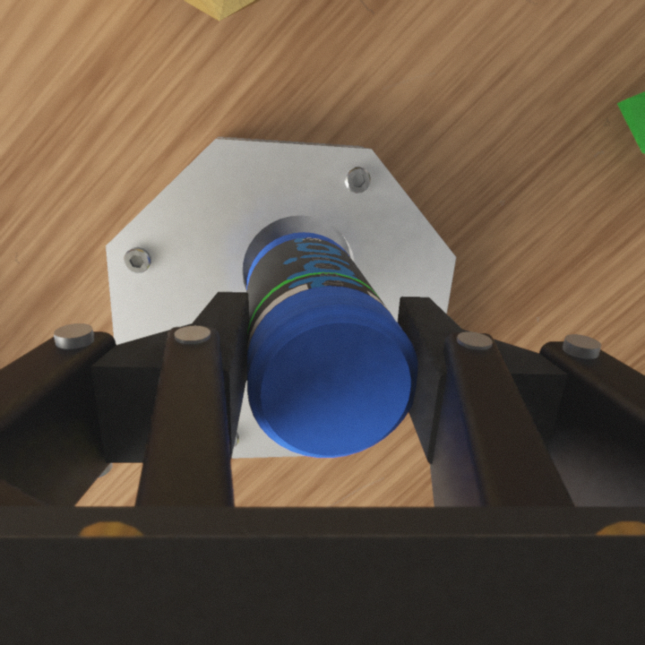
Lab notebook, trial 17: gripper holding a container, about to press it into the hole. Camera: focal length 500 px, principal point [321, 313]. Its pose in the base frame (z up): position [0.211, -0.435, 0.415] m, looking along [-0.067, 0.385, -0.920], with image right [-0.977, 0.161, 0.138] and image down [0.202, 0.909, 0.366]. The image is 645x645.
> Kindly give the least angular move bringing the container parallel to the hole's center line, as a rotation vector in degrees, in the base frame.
[0, 0, 0]
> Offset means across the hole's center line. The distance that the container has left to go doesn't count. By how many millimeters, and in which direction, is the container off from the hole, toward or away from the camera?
1 mm away from the camera
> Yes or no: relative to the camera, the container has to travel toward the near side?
Yes
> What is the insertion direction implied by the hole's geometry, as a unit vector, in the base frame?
[0.00, 0.00, -1.00]
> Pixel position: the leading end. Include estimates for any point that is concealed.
[302, 284]
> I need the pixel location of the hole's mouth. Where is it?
[299, 271]
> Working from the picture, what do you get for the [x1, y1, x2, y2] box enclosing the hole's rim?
[242, 215, 354, 324]
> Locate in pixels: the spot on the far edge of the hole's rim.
[315, 321]
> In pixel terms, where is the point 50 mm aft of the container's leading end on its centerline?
[335, 388]
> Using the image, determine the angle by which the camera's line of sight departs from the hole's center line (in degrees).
18°
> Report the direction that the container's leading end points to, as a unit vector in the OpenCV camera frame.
[-0.14, -0.37, 0.92]
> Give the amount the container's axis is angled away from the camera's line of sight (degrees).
19°
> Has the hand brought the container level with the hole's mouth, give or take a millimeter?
No
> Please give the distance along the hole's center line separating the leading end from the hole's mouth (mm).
7 mm
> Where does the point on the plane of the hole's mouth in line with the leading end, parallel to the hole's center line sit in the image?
[299, 275]
